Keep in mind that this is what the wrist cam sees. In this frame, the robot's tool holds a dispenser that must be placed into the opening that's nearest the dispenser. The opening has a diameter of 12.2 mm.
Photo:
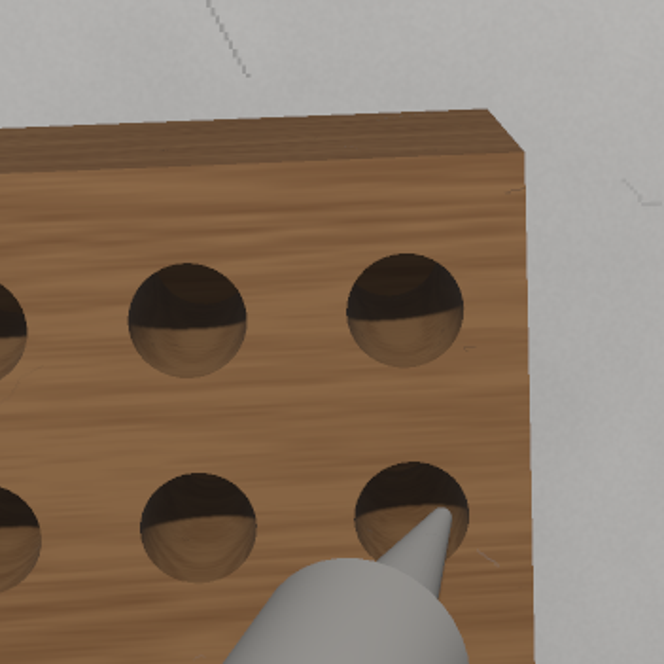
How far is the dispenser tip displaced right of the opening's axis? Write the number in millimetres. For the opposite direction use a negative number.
3.1
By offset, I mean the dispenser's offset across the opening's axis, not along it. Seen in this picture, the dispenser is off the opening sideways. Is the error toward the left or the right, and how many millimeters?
Toward the right, 3.1 mm
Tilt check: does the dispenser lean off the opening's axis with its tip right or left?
Right
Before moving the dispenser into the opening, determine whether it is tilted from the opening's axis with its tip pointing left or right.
Right
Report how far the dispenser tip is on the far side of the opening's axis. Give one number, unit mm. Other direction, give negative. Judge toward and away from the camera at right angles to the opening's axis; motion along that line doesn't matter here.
-0.2
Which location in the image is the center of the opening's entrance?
[411, 517]
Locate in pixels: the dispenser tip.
[441, 517]
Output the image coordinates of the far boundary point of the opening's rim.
[422, 570]
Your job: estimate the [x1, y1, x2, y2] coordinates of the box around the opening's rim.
[354, 461, 468, 571]
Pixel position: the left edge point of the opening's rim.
[355, 528]
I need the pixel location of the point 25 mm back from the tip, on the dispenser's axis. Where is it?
[377, 633]
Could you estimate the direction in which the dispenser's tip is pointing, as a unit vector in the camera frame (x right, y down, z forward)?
[0.26, -0.17, 0.95]
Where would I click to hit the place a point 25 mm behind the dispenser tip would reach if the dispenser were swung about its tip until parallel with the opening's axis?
[467, 629]
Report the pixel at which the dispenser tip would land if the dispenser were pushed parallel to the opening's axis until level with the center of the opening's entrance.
[439, 508]
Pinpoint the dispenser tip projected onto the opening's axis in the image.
[413, 525]
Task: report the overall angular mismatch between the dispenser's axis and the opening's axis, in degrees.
19°
